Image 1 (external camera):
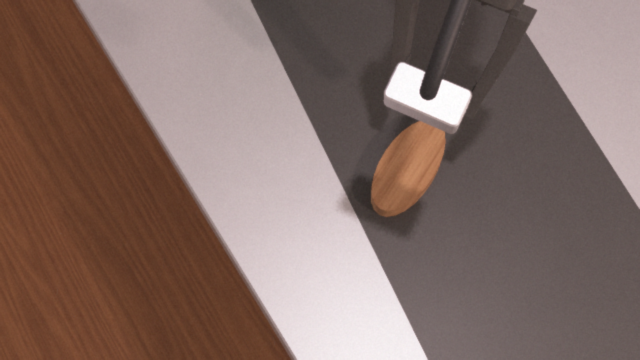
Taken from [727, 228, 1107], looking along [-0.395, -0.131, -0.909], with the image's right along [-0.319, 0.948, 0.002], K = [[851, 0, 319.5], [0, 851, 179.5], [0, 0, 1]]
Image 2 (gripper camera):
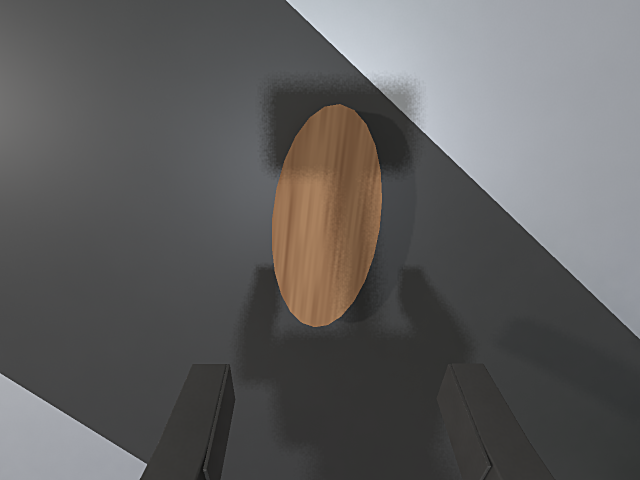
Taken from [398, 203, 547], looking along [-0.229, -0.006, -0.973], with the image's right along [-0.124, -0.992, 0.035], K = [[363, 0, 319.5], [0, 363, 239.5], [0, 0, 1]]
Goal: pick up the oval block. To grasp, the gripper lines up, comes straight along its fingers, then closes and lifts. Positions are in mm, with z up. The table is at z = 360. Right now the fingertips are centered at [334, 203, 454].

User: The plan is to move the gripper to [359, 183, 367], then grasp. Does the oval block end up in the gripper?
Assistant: No
